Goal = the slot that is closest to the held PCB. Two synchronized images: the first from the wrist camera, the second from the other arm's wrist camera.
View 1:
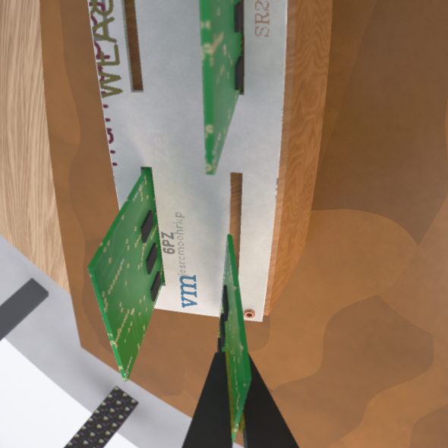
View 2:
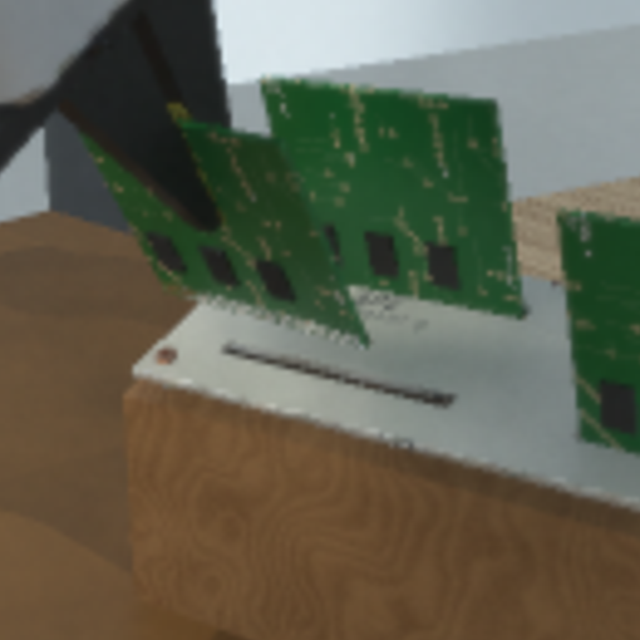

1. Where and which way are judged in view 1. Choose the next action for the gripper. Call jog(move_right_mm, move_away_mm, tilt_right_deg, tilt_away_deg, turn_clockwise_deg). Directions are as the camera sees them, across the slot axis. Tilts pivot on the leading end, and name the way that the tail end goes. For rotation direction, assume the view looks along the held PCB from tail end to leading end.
jog(0.3, -16.4, -13, 1, -3)
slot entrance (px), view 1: (234, 241)
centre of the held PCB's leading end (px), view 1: (224, 290)
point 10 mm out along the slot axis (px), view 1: (230, 260)
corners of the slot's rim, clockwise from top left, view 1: (230, 172), (242, 173), (237, 294), (227, 293)
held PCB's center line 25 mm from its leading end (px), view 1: (229, 347)
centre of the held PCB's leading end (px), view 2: (263, 317)
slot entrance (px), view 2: (332, 373)
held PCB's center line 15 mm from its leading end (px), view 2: (238, 264)
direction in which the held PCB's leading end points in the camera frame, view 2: [0.38, 0.58, 0.72]
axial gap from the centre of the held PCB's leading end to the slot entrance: 8.3 mm
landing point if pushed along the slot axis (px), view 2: (272, 350)
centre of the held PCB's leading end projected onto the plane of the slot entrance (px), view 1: (227, 273)
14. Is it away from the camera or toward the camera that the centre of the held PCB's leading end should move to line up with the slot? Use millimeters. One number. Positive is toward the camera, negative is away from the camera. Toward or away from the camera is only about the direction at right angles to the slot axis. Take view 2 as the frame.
12.6
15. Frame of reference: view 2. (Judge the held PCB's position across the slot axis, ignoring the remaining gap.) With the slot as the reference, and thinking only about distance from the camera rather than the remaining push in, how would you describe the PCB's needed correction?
Closer to the camera
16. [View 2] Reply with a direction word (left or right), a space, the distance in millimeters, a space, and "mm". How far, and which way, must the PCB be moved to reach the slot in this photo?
right 10.5 mm
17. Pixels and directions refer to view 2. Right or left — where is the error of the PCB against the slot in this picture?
Left
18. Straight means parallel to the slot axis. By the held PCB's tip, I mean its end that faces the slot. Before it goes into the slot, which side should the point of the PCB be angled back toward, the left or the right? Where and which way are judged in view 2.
It should be angled back toward the left.
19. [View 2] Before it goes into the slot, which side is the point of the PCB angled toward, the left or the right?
It's angled toward the right.
